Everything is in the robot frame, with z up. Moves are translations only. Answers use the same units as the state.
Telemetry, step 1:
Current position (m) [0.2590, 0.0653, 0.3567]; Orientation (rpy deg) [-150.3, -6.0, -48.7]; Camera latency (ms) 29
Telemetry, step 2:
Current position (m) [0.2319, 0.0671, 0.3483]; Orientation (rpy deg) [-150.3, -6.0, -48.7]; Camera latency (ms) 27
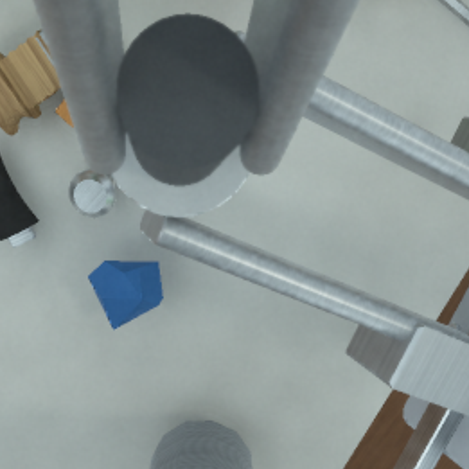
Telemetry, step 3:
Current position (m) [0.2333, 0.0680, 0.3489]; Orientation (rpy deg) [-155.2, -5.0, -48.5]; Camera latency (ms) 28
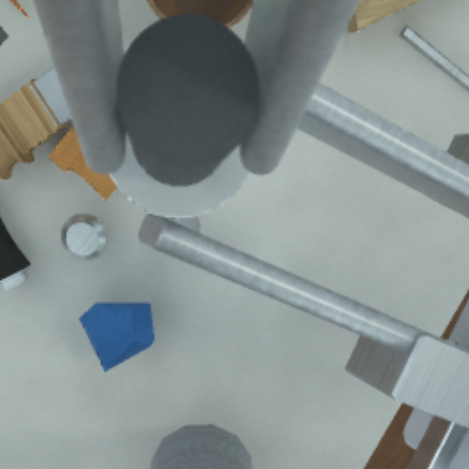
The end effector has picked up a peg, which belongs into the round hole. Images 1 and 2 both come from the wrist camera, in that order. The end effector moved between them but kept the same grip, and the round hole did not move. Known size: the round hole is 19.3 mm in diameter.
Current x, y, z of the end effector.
[0.2333, 0.0680, 0.3489]
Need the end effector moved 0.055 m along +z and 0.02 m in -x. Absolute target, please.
[0.2133, 0.0680, 0.4039]
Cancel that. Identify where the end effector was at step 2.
[0.2319, 0.0671, 0.3483]
